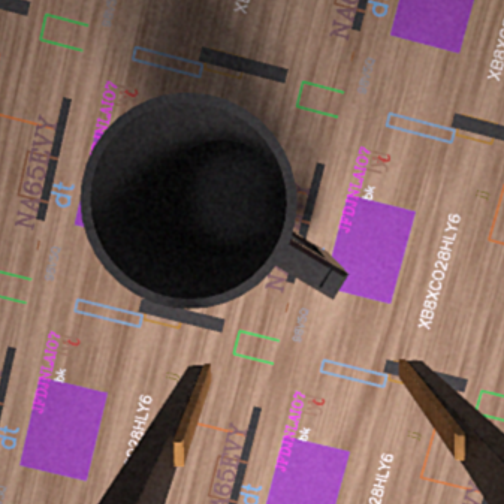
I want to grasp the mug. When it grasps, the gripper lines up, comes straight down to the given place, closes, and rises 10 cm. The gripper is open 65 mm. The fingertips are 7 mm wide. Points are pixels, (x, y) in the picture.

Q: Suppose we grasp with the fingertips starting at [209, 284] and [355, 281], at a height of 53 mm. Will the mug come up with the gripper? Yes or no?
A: No
